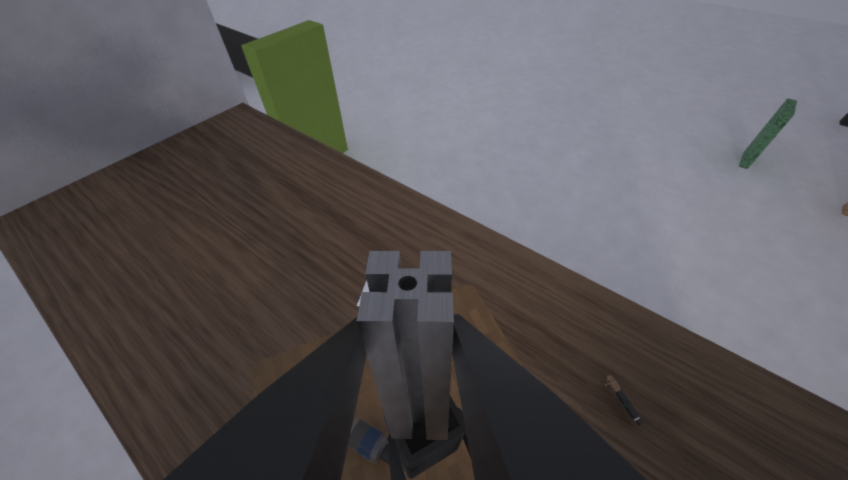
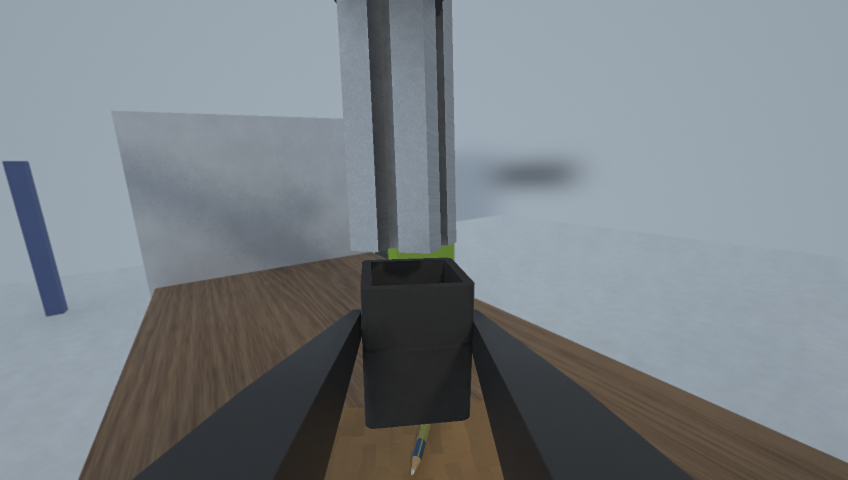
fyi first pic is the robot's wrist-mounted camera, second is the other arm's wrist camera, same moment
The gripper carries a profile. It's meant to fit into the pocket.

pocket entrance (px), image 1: x=423, y=413
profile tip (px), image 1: x=420, y=410
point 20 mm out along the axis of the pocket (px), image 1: x=424, y=402
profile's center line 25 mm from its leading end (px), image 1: x=418, y=391
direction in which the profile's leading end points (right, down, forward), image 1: [0.05, 0.71, 0.70]
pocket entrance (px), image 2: x=412, y=271
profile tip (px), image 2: x=406, y=246
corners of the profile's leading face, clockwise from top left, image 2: x=350, y=251, x=389, y=240, x=456, y=242, x=429, y=253
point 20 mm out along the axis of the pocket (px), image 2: x=412, y=219
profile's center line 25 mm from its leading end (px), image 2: x=404, y=179
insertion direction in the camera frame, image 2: [0.00, 0.98, 0.21]
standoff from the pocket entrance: 9.9 mm
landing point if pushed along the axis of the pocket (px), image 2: x=406, y=271
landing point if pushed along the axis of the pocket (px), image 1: x=420, y=415
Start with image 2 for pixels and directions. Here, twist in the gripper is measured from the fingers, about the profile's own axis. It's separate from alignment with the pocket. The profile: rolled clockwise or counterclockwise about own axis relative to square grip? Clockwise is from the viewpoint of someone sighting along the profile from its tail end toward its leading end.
clockwise
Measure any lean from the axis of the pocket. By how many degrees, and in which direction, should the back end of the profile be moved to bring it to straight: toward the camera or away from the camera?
4.7°, toward the camera
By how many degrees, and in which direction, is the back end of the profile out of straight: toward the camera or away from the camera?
4.7°, away from the camera
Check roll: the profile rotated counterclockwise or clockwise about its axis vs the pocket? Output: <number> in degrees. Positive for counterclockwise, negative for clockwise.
-30.3
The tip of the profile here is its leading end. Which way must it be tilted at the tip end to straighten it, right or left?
left
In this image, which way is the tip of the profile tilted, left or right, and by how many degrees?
Right, 1.8 degrees
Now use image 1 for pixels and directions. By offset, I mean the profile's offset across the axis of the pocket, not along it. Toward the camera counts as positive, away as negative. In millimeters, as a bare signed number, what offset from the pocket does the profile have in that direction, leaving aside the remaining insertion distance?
1.4
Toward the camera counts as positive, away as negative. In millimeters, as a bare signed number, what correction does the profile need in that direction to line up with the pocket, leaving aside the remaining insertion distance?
-1.4
